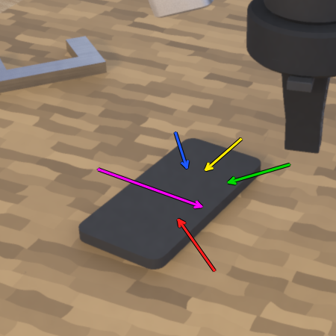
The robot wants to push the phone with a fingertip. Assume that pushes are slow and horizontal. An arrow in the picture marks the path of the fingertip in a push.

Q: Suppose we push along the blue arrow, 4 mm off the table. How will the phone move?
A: It slides, and turns clockwise by about 20° (seen from above).
